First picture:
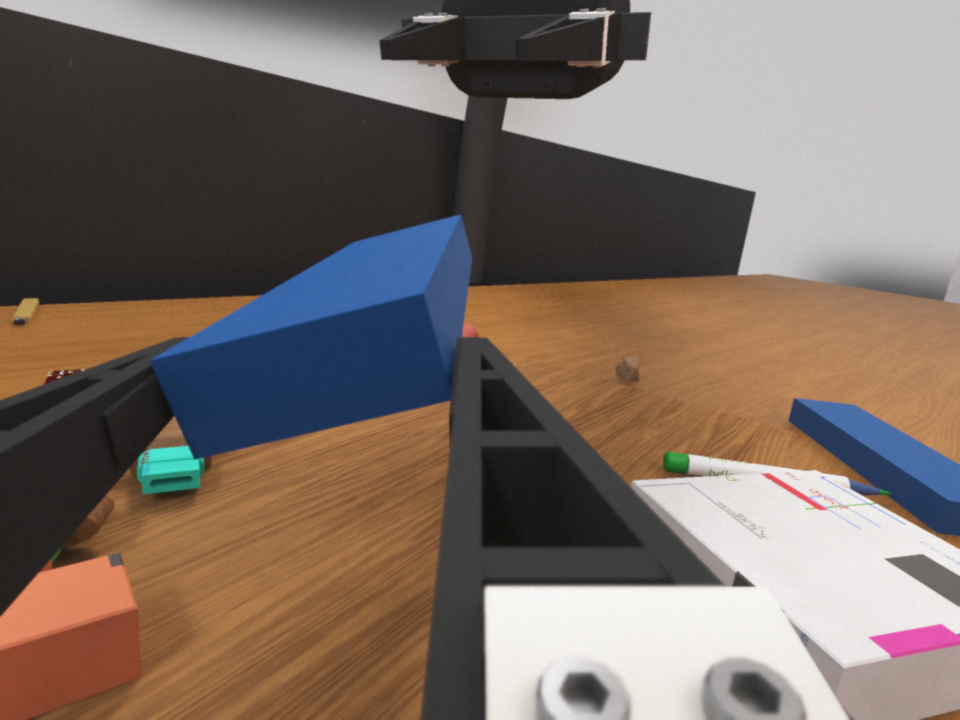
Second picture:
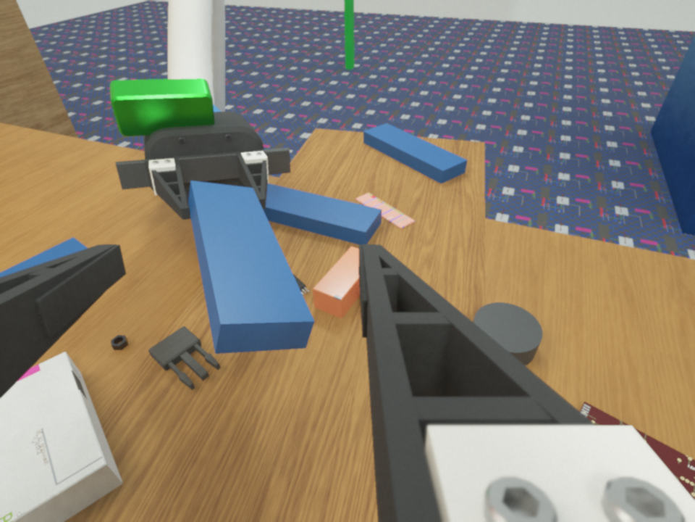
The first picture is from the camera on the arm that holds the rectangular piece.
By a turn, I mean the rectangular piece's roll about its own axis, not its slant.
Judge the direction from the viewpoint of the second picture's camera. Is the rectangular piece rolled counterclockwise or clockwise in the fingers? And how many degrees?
Clockwise, 14 degrees

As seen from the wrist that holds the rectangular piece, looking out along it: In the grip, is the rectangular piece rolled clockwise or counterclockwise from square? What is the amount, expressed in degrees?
Counterclockwise, 14 degrees
